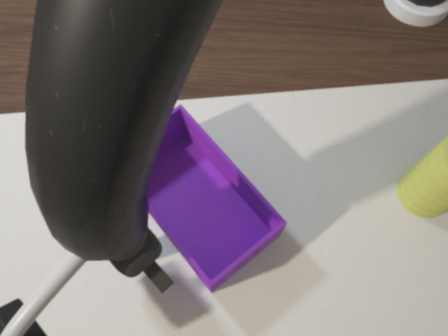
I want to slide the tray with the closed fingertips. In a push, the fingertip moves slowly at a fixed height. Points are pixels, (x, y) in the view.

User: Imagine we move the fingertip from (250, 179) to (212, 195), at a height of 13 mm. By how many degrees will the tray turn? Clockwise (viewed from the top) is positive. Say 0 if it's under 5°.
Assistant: 0

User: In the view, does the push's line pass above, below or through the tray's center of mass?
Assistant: Through it

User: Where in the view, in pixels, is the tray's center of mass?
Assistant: (196, 199)

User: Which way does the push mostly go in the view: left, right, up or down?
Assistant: left
